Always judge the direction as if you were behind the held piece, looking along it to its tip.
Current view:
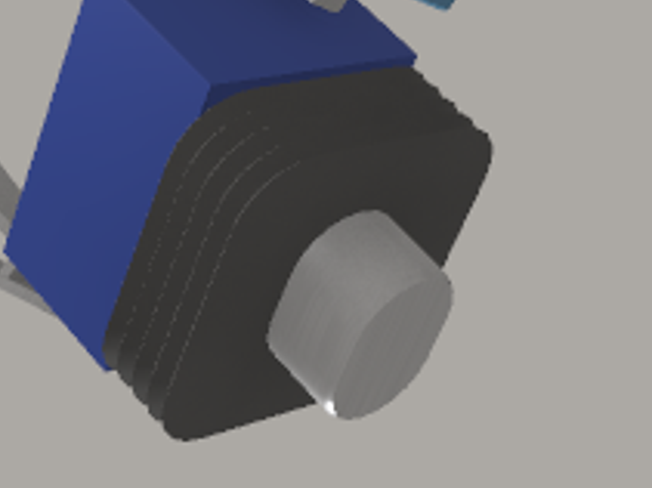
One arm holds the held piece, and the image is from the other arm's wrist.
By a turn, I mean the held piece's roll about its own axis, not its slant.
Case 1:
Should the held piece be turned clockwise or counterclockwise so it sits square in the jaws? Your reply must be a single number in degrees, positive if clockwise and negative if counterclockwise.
-22
